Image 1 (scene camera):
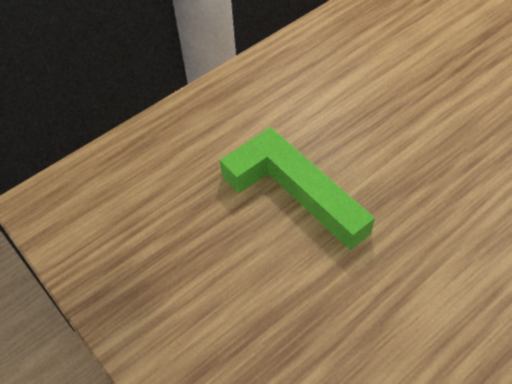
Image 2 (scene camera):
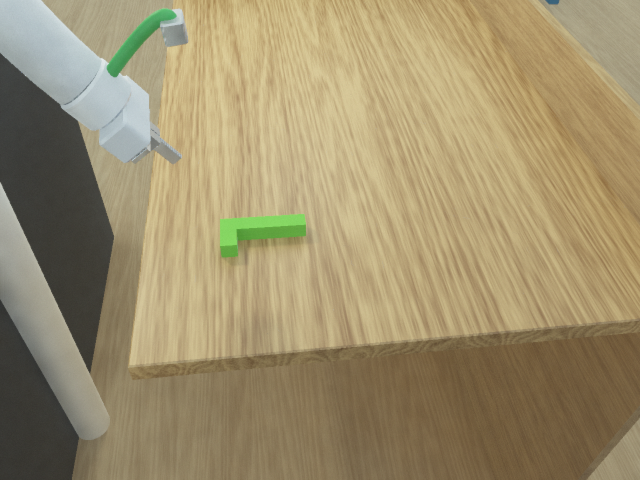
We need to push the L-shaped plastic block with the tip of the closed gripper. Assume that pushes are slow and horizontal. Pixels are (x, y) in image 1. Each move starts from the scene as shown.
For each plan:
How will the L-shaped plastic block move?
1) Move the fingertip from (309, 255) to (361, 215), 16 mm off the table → It slides, and turns counterclockwise by about 15° (seen from above).
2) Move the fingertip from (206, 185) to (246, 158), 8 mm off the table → It slides, and turns clockwise by about 15° (seen from above).
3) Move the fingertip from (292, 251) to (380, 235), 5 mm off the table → It slides, and turns counterclockwise by about 15° (seen from above).
